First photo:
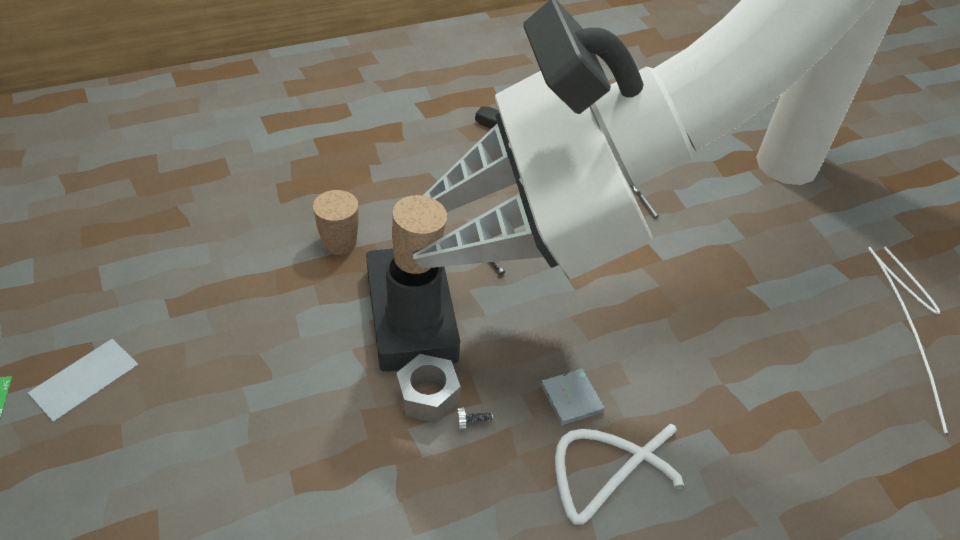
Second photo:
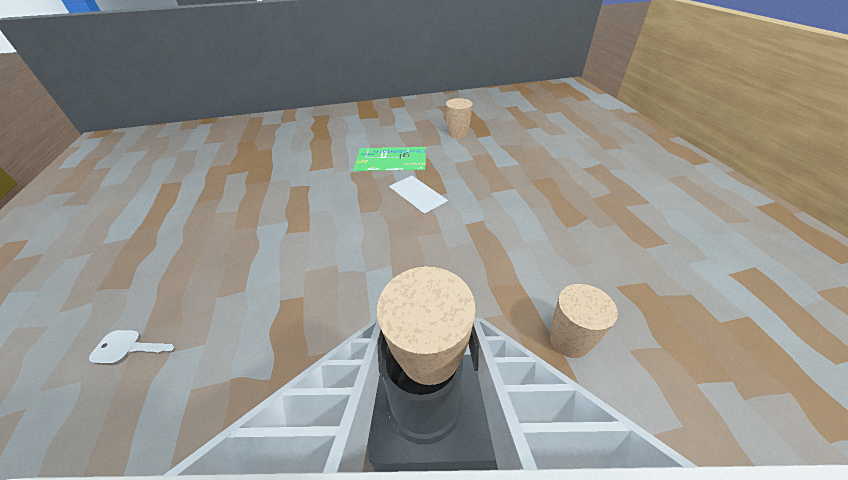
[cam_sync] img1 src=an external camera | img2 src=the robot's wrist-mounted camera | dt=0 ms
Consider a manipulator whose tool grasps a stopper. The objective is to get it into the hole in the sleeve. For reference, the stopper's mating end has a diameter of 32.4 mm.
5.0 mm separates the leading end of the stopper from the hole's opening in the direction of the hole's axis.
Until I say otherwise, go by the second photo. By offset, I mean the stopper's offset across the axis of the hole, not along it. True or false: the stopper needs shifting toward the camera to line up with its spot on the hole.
False
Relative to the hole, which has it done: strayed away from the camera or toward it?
toward
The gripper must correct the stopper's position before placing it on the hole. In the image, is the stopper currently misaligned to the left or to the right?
To the right
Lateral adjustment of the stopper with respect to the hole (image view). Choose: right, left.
Left
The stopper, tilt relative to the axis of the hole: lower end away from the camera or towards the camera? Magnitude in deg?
Away, 5°
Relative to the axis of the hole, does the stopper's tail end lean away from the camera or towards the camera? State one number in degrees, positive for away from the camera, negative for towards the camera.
-5
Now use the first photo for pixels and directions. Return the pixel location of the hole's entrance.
(413, 268)
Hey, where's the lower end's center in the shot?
(414, 258)
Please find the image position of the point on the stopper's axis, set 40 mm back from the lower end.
(419, 215)
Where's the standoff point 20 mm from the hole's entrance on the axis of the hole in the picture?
(413, 247)
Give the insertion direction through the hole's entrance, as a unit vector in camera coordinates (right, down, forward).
[-0.05, 0.67, 0.74]
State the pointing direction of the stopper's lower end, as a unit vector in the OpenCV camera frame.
[-0.15, 0.67, 0.73]
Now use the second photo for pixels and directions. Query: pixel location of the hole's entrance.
(421, 357)
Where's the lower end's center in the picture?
(429, 353)
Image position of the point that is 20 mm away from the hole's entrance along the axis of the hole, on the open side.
(419, 334)
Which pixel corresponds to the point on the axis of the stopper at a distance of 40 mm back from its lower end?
(426, 308)
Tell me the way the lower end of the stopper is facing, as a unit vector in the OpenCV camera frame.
[0.04, 0.65, 0.76]
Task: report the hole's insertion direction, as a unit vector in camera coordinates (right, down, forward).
[0.02, 0.72, 0.69]
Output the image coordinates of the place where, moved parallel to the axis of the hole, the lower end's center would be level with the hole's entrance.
(430, 359)
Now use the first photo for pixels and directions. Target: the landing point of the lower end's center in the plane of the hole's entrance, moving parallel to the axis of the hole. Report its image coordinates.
(414, 263)
